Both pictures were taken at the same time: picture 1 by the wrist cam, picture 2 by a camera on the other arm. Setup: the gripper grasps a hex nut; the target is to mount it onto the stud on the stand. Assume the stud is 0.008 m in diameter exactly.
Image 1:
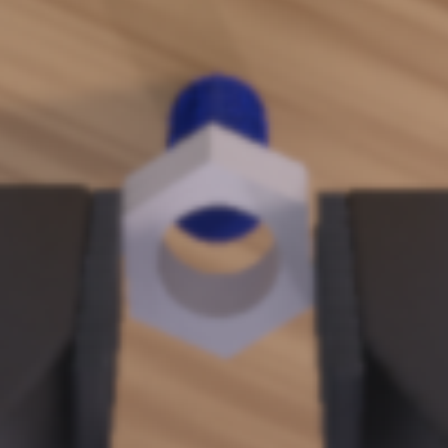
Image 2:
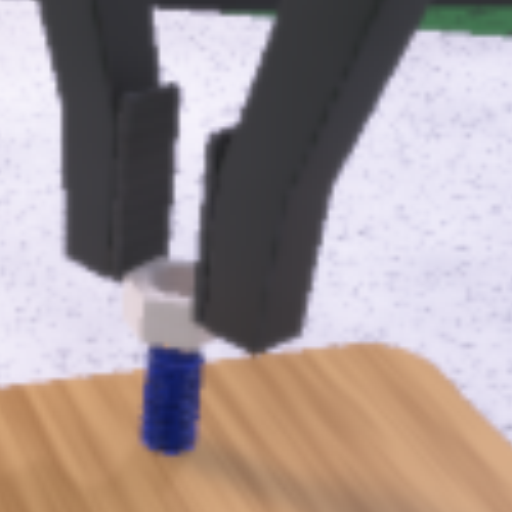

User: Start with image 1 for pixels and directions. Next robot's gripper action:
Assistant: It's lined up and straight, so slide it straight on.
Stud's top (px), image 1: (217, 196)
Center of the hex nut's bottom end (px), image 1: (219, 218)
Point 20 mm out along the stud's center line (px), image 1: (215, 325)
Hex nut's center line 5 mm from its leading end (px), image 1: (218, 249)
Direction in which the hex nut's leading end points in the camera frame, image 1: [0.01, -0.24, 0.97]
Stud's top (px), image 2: (175, 351)
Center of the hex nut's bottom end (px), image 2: (176, 326)
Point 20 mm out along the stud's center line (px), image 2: (186, 216)
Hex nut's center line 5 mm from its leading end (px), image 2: (179, 293)
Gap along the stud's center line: 3.8 mm
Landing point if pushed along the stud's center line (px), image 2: (174, 351)
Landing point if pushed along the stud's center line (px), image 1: (219, 196)
